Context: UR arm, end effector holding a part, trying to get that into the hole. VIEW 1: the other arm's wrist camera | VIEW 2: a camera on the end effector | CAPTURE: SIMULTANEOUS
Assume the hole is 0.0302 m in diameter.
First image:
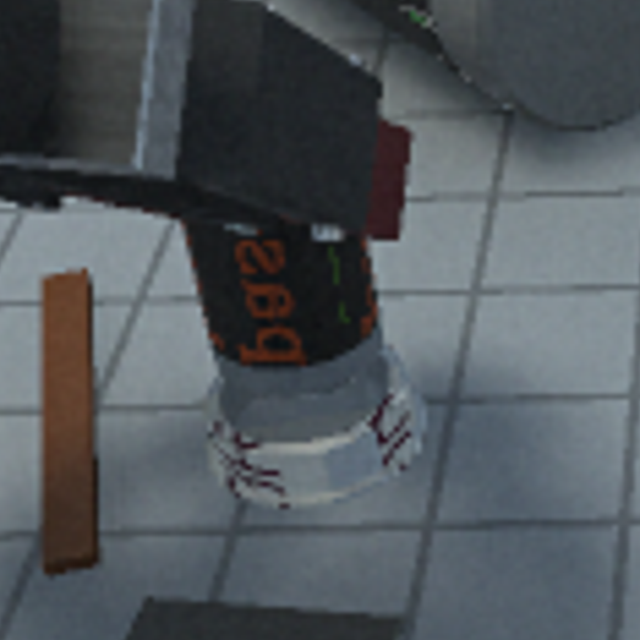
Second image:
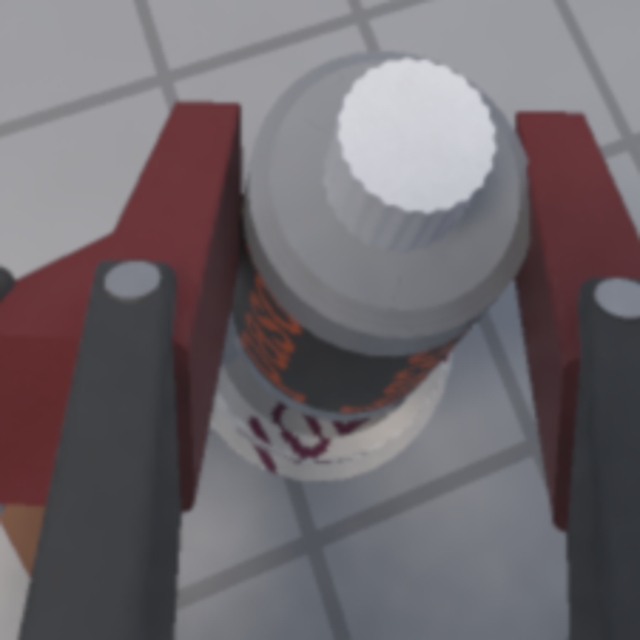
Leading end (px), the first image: (301, 356)
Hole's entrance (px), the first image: (305, 387)
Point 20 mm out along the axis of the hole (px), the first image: (280, 295)
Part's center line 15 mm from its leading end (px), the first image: (286, 282)
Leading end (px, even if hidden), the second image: (336, 302)
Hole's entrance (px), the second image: (324, 312)
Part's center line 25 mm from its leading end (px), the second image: (362, 247)
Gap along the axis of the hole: 7.0 mm
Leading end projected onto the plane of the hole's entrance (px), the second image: (330, 311)
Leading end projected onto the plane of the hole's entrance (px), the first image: (309, 388)
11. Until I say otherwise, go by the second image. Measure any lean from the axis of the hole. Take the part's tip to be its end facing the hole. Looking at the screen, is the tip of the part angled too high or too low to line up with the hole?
Too low
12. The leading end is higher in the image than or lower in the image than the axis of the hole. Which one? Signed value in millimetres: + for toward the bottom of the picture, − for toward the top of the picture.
-0.1
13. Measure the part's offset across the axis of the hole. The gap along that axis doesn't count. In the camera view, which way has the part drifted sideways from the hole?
To the right
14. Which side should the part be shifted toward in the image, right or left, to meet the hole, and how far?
Left, 0.8 mm
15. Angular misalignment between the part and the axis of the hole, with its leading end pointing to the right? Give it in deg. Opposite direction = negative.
-1
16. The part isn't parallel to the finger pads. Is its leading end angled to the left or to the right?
Left
